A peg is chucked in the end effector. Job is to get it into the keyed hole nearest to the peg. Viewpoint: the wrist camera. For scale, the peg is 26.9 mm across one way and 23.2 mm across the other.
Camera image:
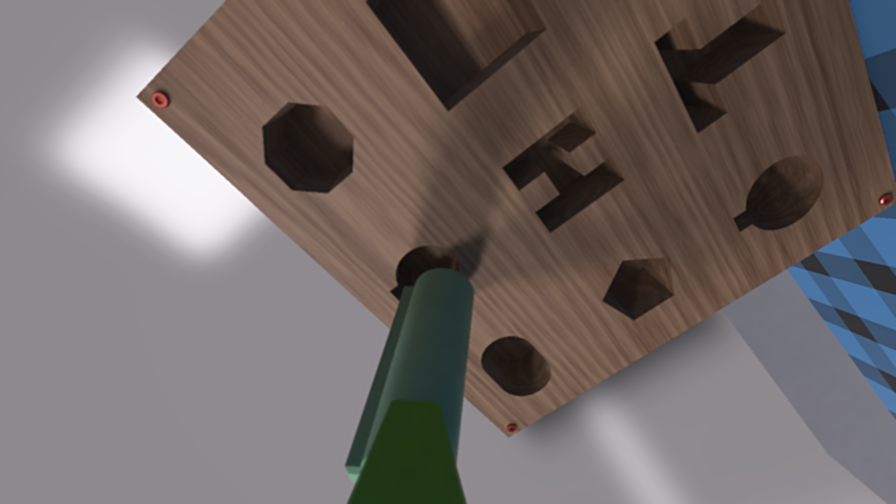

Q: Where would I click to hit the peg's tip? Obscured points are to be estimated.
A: [444, 290]

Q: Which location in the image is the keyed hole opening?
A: [428, 275]

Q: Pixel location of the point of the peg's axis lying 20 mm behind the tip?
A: [437, 326]

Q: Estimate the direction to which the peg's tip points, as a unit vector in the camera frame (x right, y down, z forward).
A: [0.12, -0.55, 0.83]

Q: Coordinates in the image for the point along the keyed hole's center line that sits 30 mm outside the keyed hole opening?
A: [432, 318]

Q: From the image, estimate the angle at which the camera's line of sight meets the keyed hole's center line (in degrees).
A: 29°

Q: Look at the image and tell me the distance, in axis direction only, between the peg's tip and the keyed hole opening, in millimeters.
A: 9 mm

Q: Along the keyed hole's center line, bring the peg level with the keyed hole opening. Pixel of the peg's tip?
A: [443, 279]

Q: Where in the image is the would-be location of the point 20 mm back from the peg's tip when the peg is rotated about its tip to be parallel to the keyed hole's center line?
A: [449, 320]

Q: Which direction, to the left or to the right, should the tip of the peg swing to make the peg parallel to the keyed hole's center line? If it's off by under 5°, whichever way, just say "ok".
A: Left

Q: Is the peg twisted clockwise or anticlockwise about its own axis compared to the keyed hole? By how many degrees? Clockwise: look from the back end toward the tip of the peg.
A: Clockwise, 33°

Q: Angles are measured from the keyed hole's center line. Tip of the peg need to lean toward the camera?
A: No

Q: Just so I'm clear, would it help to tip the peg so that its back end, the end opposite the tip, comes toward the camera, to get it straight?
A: Yes

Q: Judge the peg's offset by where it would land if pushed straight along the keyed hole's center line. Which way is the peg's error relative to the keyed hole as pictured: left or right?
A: Right

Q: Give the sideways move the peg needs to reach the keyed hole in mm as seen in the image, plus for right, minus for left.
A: -6 mm

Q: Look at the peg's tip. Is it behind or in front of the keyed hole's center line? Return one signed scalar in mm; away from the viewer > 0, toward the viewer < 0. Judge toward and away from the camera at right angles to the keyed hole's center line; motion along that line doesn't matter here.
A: 3

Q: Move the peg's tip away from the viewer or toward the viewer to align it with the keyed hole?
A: Toward
